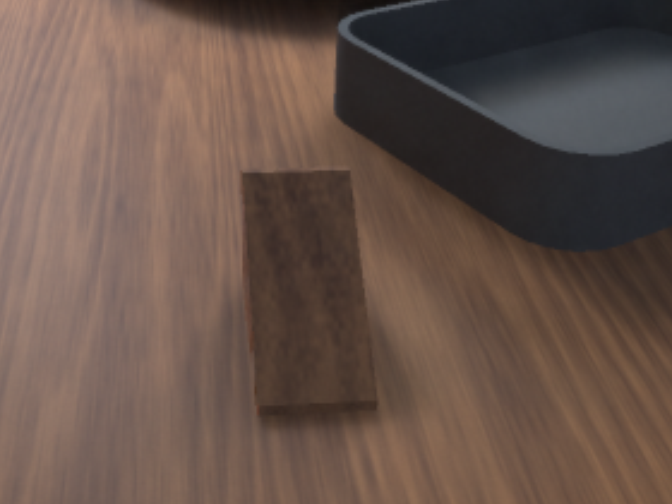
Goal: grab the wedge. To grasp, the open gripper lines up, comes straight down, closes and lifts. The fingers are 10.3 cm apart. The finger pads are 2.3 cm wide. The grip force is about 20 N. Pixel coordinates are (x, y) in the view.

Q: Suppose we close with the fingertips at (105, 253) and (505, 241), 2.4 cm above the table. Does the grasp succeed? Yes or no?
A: Yes
